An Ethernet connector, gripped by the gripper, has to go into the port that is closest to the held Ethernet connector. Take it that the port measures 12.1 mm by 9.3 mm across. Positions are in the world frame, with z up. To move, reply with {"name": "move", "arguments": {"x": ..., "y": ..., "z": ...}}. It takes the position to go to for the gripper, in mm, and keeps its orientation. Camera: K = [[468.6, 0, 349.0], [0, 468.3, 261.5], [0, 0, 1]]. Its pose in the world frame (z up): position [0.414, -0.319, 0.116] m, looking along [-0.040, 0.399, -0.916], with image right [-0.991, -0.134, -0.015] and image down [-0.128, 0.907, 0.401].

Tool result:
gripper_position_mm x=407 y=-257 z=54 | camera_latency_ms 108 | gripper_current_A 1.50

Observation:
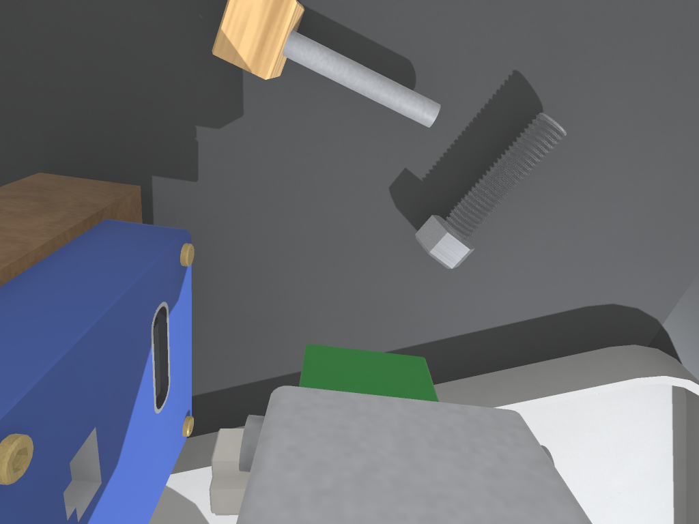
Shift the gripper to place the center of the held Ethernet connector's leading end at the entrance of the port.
{"name": "move", "arguments": {"x": 426, "y": -257, "z": 57}}
